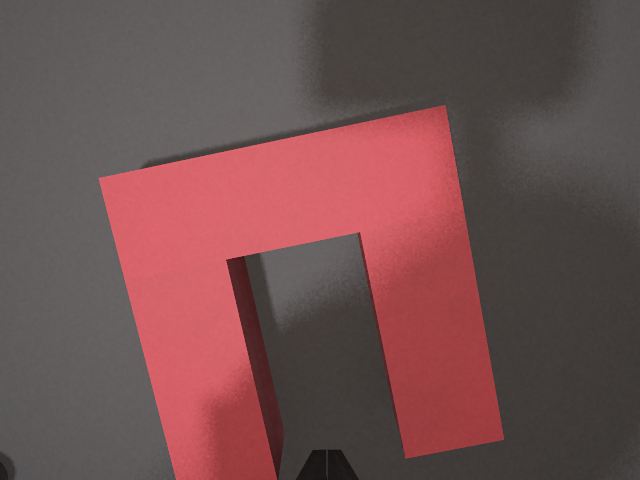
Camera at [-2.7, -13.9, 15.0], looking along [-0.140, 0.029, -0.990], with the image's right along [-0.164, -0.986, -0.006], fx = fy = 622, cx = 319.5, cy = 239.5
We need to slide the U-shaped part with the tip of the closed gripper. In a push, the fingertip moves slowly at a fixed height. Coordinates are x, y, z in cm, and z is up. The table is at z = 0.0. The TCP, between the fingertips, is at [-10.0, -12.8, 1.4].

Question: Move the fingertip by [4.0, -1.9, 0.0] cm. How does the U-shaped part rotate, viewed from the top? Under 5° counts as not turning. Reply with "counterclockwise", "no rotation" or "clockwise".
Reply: counterclockwise

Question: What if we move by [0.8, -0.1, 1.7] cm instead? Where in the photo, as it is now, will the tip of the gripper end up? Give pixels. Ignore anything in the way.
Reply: [324, 472]
